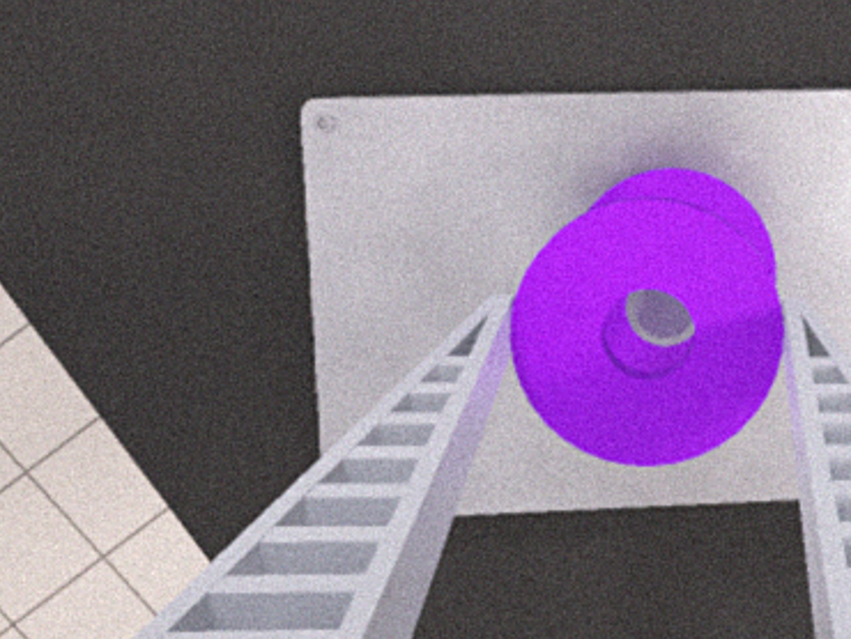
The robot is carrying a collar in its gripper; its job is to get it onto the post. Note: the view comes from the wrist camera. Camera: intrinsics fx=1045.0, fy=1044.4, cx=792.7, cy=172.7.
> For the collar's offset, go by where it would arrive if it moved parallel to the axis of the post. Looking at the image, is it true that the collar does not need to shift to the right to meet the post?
No
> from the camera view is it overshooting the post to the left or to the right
to the left
